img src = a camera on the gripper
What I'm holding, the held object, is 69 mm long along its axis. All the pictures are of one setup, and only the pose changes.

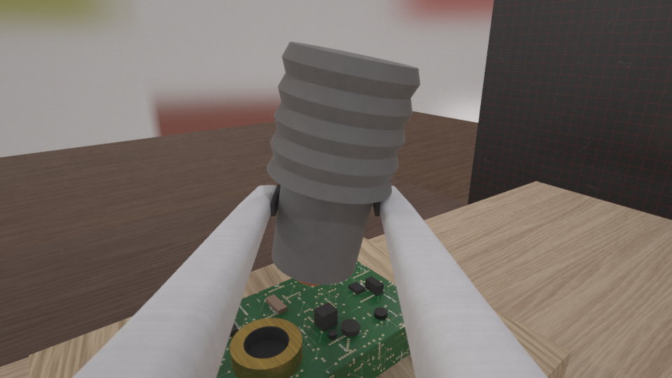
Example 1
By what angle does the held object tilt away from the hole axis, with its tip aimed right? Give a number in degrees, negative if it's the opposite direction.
-11

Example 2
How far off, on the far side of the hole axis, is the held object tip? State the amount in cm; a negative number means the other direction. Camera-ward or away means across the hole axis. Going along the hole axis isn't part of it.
-0.33

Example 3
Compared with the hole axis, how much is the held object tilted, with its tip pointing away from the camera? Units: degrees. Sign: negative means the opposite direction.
+2

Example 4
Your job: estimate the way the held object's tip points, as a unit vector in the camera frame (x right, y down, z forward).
[-0.19, 0.92, 0.35]

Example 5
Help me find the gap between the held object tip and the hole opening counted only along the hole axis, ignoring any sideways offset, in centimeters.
2.75 cm

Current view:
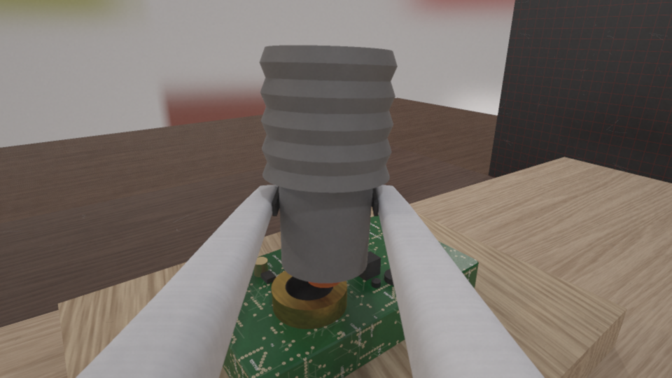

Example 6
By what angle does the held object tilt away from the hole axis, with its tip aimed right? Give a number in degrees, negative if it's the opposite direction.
-2

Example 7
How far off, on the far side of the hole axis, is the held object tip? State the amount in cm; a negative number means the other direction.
-0.34

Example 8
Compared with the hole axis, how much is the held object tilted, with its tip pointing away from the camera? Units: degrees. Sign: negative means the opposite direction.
-5

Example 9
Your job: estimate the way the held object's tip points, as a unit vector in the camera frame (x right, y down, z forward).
[-0.03, 0.96, 0.29]

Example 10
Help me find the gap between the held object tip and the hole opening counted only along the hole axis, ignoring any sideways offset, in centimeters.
0.46 cm

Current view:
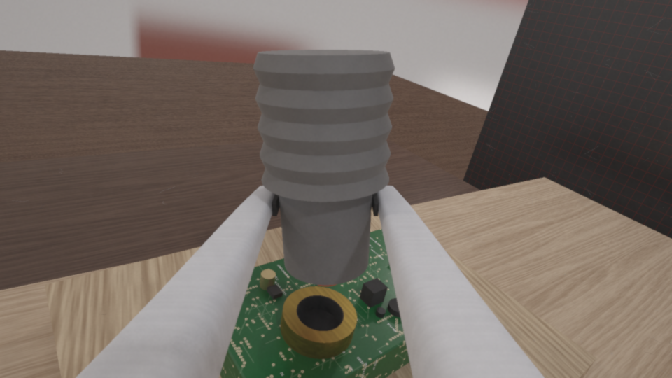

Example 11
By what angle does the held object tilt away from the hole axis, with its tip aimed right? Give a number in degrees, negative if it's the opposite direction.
+11

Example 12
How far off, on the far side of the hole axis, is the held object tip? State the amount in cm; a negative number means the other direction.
+0.30

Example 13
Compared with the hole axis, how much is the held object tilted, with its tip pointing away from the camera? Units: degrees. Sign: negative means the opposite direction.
-4

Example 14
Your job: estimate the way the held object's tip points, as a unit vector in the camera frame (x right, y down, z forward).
[0.00, 0.93, 0.37]

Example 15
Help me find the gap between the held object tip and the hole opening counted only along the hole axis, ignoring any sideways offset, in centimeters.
1.27 cm

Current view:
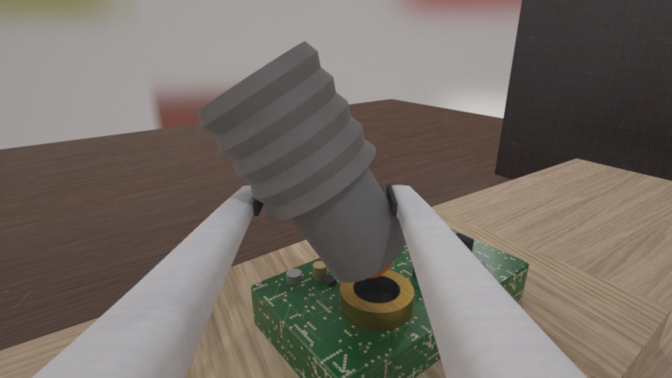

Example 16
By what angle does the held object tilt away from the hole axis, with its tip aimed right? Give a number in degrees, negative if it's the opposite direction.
+31

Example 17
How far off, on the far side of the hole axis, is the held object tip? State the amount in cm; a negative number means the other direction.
-0.27

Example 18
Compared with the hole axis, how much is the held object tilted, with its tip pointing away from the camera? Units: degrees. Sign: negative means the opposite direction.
+4

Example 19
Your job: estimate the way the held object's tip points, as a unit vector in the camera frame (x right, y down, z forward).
[0.52, 0.79, 0.31]

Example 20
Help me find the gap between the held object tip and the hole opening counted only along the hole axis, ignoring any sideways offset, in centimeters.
1.05 cm

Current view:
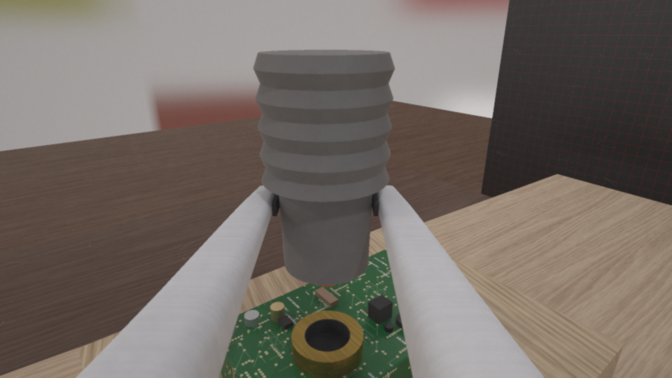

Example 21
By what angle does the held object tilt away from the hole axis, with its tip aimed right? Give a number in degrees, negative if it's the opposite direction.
0

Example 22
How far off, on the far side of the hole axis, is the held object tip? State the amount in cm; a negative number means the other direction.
0.00

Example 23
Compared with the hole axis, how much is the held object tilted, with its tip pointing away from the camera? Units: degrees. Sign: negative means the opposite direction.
0

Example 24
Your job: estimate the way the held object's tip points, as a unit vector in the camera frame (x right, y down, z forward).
[0.00, 0.93, 0.37]

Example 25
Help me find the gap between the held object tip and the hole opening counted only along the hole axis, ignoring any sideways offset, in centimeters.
2.36 cm

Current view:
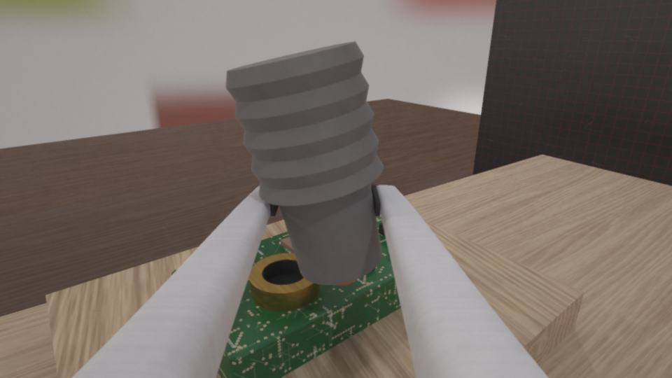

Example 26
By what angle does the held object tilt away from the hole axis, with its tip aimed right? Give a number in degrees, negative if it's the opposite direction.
+12

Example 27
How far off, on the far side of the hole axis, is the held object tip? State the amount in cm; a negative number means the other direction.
-1.12

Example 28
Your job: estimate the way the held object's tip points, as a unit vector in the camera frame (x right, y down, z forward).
[0.21, 0.91, 0.36]

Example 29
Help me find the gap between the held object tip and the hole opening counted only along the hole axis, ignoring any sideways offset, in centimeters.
0.52 cm
